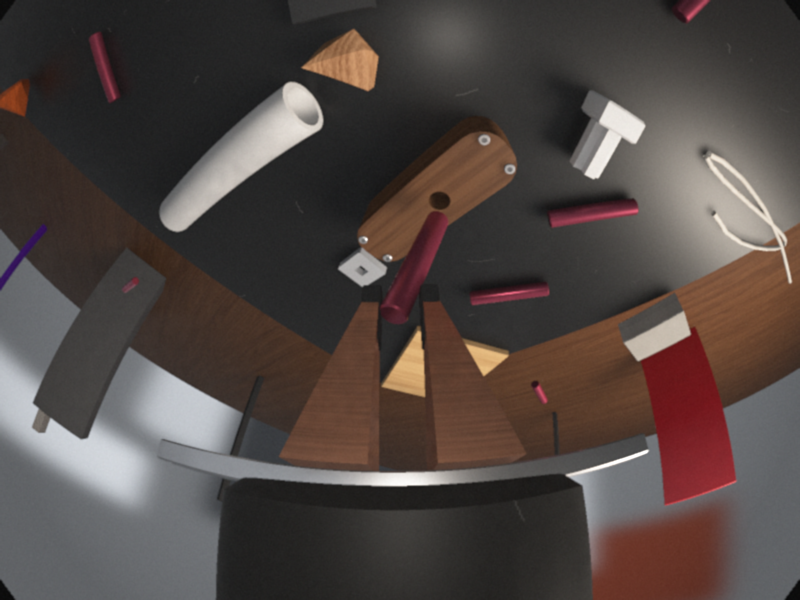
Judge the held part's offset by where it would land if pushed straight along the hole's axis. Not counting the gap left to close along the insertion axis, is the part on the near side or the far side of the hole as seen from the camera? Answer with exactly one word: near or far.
far

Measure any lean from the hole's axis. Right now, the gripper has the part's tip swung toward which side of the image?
Right

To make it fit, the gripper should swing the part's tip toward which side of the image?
Left
